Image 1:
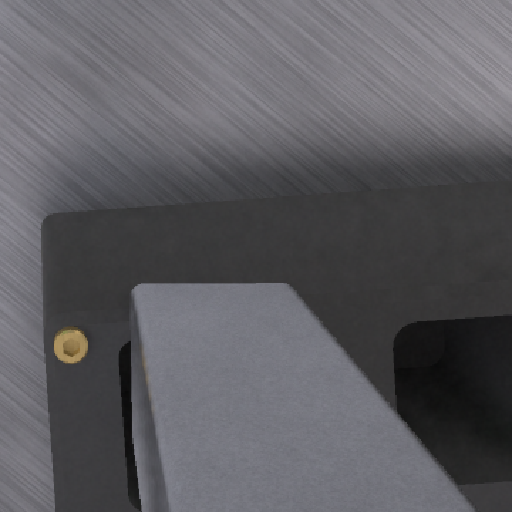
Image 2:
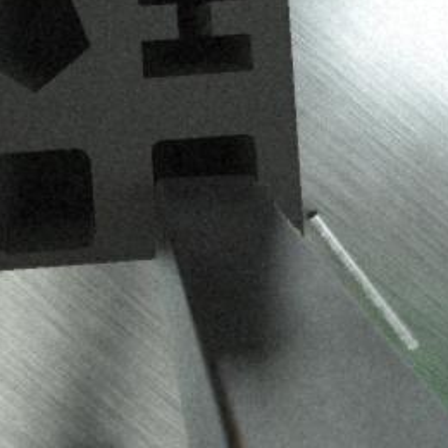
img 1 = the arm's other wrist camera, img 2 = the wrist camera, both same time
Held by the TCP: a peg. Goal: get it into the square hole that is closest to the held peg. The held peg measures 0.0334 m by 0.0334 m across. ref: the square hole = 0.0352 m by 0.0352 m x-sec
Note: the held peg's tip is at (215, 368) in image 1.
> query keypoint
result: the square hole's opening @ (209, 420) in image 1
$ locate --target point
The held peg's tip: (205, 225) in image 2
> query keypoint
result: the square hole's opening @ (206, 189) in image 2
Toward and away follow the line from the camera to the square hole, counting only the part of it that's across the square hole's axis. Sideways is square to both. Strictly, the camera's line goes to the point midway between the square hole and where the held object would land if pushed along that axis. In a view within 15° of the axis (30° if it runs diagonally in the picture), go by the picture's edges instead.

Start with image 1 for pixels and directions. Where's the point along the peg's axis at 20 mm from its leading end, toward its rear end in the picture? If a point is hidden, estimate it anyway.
(233, 413)
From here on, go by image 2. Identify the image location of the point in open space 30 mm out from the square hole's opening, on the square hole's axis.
(222, 224)
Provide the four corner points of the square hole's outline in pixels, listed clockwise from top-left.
(150, 140), (255, 133), (262, 237), (157, 245)
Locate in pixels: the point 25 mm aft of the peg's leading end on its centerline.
(222, 265)
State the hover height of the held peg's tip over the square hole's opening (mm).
2
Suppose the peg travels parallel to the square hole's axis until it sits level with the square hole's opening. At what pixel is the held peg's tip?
(204, 223)
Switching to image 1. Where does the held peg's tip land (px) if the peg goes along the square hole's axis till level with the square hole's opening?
(213, 363)
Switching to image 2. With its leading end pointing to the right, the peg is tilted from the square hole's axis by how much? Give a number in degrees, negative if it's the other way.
-1.8
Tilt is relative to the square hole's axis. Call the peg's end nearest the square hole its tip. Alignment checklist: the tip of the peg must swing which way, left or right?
right
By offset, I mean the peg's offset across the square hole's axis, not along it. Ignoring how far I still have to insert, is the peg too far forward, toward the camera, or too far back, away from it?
It's too far back.
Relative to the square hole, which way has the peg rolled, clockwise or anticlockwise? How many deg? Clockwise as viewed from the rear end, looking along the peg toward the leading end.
3.1° clockwise
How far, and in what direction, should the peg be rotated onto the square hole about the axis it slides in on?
3.1 degrees counterclockwise
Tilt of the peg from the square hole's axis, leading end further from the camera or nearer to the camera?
Nearer
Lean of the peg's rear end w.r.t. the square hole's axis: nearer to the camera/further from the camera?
Further
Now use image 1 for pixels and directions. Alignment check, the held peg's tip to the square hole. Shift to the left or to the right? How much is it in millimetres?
5 mm left
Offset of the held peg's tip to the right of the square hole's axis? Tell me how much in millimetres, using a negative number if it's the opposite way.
5
